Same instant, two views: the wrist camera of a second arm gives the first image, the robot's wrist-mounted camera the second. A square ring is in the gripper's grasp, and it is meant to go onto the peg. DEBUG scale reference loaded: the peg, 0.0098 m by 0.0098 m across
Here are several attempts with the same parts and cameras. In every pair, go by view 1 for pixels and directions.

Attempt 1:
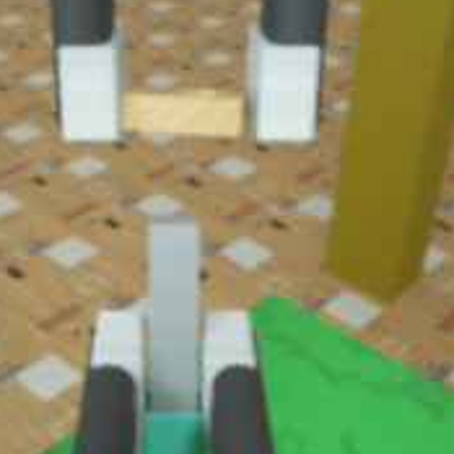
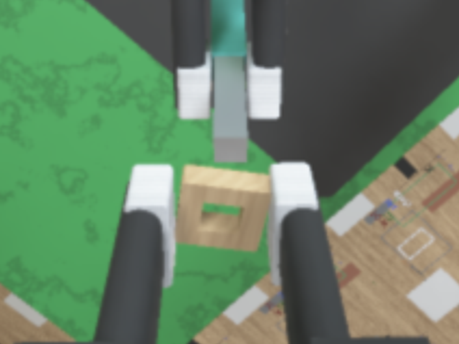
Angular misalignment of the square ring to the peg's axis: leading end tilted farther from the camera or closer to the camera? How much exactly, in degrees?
1° farther
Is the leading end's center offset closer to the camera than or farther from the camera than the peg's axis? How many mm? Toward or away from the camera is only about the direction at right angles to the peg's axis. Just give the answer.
0.9 mm farther
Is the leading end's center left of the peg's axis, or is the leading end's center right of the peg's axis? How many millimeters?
2.6 mm right
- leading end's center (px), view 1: [187, 126]
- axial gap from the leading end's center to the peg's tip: 18.5 mm

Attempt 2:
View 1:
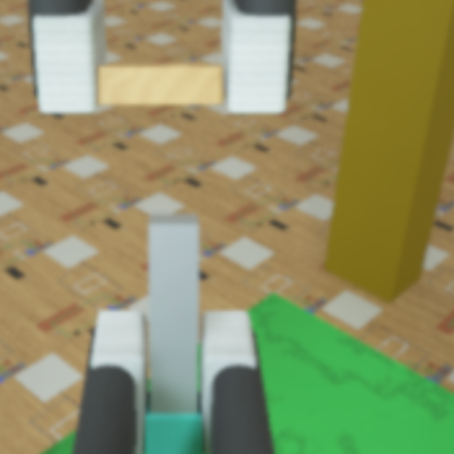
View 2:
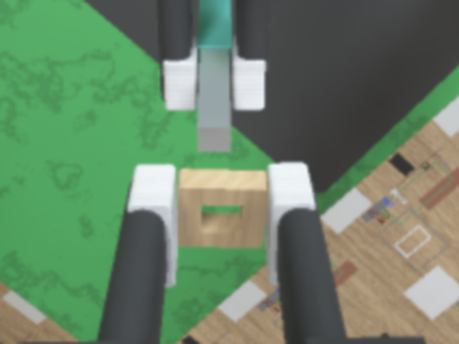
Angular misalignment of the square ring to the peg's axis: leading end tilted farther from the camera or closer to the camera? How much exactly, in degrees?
0°
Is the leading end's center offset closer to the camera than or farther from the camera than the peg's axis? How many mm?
0.3 mm farther
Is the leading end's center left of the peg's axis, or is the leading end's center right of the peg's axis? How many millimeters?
2.0 mm left
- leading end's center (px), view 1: [163, 100]
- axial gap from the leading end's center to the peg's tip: 23.7 mm

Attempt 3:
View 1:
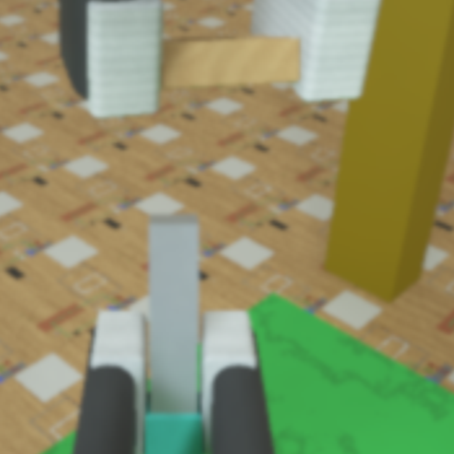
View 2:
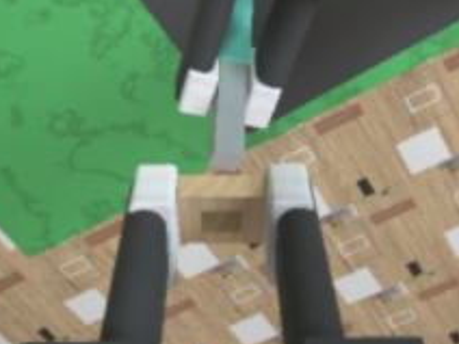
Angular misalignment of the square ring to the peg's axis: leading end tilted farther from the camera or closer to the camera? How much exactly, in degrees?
2° farther
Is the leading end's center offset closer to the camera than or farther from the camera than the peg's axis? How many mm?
22.3 mm closer
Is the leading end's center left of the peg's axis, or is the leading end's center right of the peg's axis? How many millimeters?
6.4 mm right
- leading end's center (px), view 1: [209, 80]
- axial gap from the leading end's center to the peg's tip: 28.7 mm
